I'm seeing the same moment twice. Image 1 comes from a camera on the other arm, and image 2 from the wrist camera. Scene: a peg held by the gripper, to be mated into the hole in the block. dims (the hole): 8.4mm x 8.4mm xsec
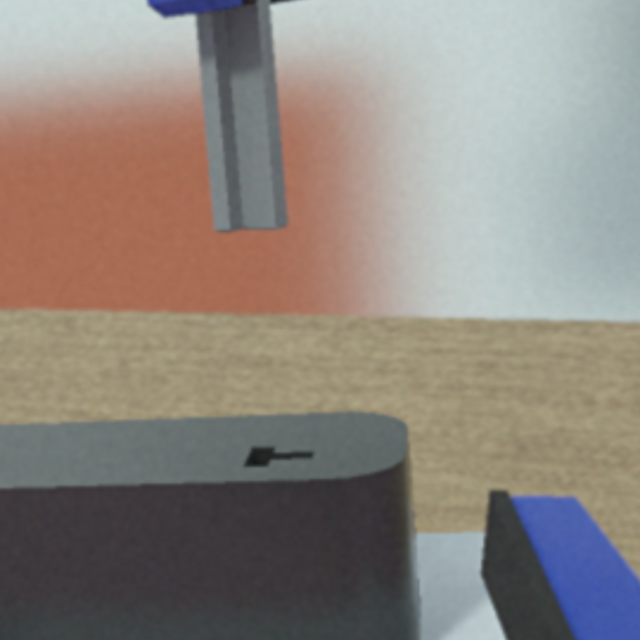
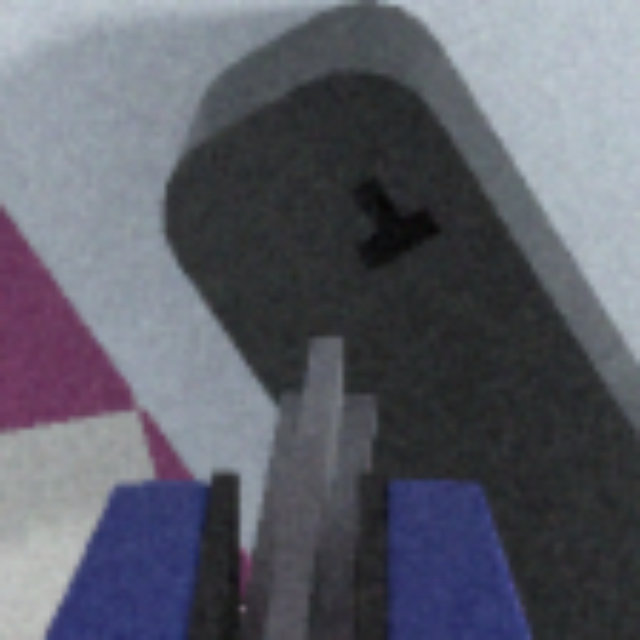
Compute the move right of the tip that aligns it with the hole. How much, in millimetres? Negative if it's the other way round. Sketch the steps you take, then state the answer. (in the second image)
Tip at (328, 377), hole at (384, 218)
Gap along the axis ≈ 28.6 mm
Pushed straight in, it lands at (345, 252)
Its miss has a component of 34.8 px left
Scale that way ≈ 10.16 px/mm
Offset = 34.8 / 10.16 = 3.4 mm
Final answer: 3.4

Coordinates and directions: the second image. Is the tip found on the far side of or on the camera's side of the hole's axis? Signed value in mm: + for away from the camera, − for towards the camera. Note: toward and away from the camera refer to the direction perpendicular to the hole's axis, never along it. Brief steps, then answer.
The second image: tip at (328, 377), hole at (384, 218)
The first image: tip at (257, 228), hole at (280, 456)
Let g be the gap along the axis, d the offset away from the second image's camera, and s the offset to the right in the second image
s ≈ -3.4 mm
In the second image it looks 14.0 mm out along the axis: 0.36 g + 0.93 d + 0.02 s = 14.0
In the first image it looks 28.9 mm out along the axis: 0.96 g + 0.2 d - 0.2 s = 28.9
Solving: g = 28.5 mm, d = 4.1 mm
Final answer: 4.1

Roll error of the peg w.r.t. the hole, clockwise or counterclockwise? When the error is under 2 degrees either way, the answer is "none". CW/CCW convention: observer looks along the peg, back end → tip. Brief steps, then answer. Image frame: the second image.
Across its tip, its midline runs from (281, 377) to (374, 378)
Matched to the hole, that would run from (288, 399) to (367, 356)
So it's rolled about 31° clockwise
Final answer: Clockwise

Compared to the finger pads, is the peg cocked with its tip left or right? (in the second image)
Right
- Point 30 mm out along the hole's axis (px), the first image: (260, 222)
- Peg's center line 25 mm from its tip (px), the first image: (241, 31)
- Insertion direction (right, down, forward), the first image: [0.10, 0.98, 0.15]
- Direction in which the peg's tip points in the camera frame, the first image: [0.10, 0.98, 0.15]
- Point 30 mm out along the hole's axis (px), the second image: (372, 345)
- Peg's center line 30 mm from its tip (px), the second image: (303, 559)
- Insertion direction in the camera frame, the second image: [0.04, -0.32, 0.95]
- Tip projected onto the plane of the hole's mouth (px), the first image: (275, 444)
